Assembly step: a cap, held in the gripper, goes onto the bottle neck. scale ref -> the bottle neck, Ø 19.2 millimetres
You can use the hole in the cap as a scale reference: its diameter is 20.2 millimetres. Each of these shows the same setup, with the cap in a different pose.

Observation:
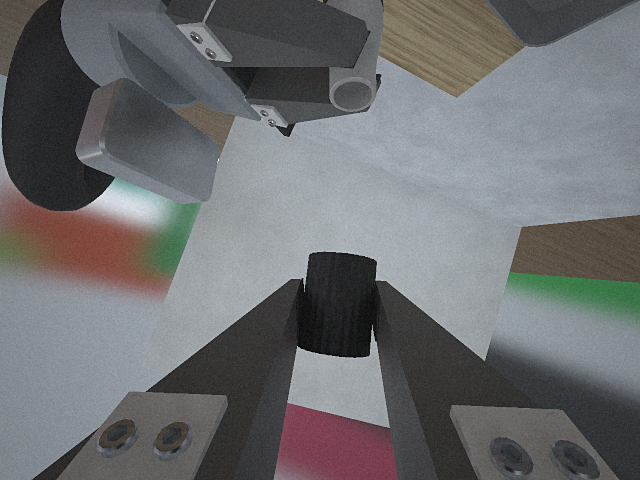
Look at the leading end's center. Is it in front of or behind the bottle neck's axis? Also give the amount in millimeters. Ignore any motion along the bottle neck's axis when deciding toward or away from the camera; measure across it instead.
Behind, 0.6 mm
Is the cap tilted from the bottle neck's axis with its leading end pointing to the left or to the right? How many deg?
Right, 5°
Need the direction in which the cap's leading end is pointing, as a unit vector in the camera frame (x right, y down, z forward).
[0.12, -0.97, 0.21]

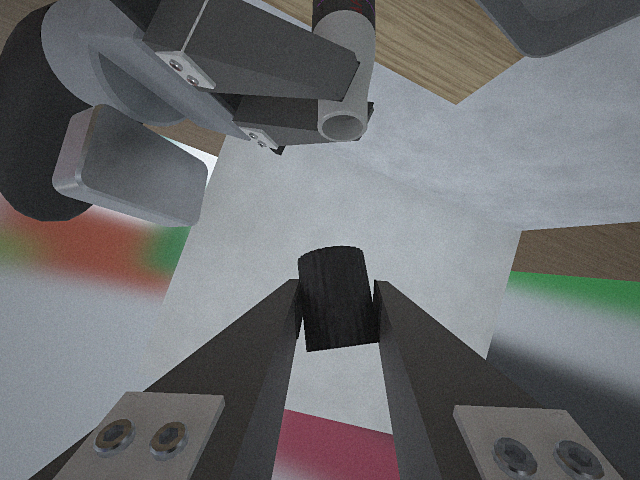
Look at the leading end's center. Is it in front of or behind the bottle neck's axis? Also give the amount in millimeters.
Behind, 5.8 mm
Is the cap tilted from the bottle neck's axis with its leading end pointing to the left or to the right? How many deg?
Left, 9°
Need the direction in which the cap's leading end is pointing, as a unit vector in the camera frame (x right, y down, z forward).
[-0.13, -0.93, 0.35]

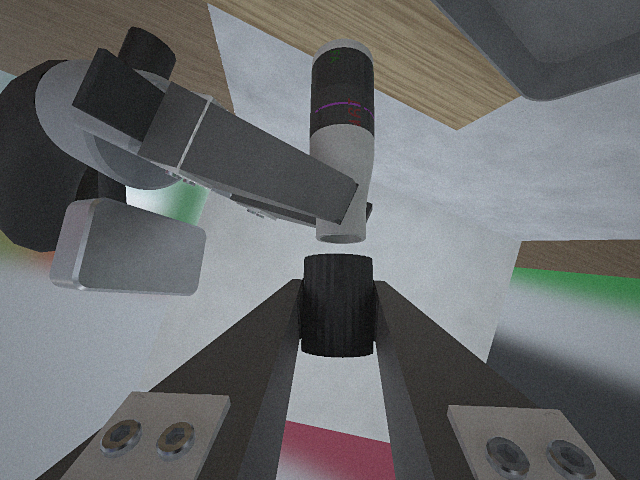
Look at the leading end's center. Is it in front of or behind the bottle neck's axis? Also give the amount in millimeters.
In front, 4.8 mm
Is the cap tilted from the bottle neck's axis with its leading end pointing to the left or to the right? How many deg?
0°
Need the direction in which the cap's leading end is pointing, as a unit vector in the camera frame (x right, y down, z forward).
[0.02, -0.98, 0.19]

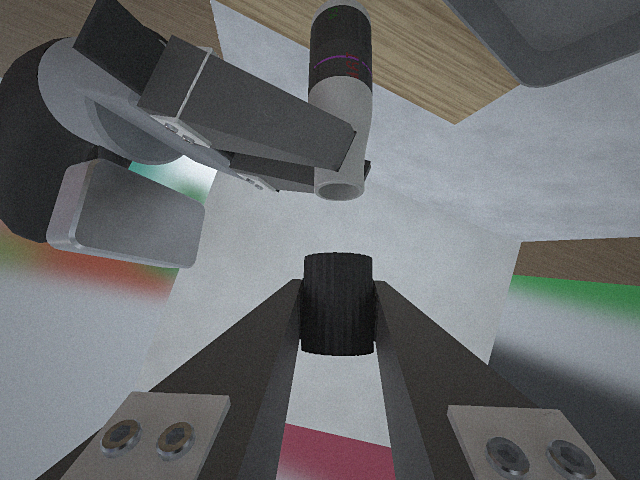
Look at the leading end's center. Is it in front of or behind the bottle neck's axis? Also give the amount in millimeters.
0.0 mm
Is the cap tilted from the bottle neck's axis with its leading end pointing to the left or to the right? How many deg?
0°
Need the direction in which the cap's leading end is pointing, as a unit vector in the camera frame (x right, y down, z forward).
[0.02, -0.98, 0.22]

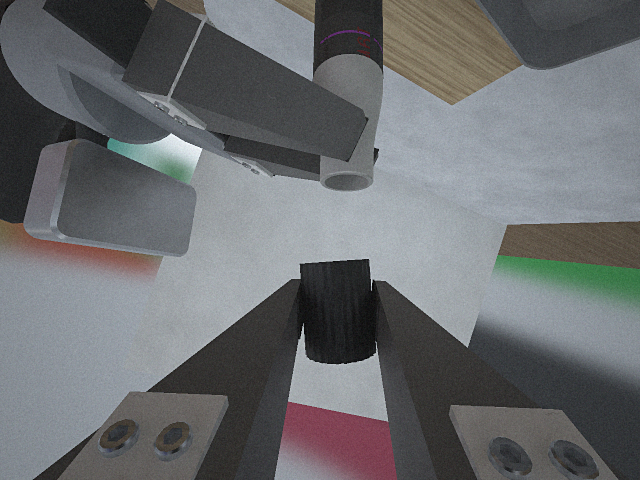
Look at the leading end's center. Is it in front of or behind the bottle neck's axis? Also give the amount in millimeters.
Behind, 2.1 mm
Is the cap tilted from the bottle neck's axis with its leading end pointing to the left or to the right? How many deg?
Left, 5°
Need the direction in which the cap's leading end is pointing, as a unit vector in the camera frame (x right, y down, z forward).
[-0.07, -1.00, 0.06]

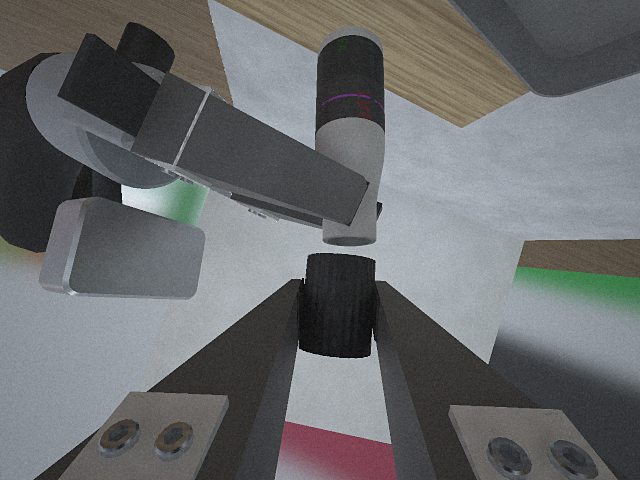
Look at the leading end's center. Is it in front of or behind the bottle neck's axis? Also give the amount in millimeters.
Behind, 1.9 mm
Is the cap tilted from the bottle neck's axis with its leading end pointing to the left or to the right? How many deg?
Right, 4°
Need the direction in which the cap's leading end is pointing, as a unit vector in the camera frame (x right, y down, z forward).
[0.09, -0.98, 0.19]

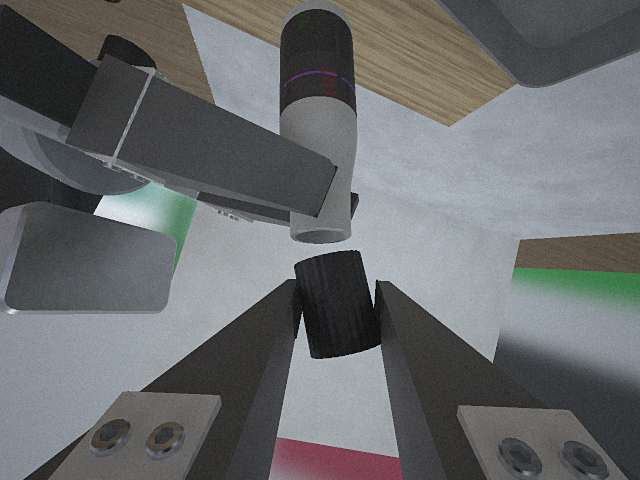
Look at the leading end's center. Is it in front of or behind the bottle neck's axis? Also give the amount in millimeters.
Behind, 15.0 mm
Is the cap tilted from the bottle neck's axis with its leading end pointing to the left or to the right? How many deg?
Left, 10°
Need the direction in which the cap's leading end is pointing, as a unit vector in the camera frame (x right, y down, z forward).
[-0.20, -0.95, 0.22]

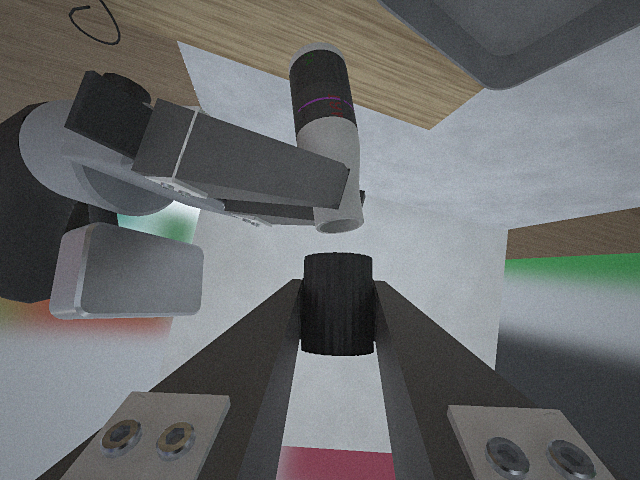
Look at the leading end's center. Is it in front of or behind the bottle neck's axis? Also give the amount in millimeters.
In front, 5.2 mm
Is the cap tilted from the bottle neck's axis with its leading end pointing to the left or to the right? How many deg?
Right, 8°
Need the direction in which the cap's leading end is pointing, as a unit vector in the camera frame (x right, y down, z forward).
[0.02, -0.98, 0.22]
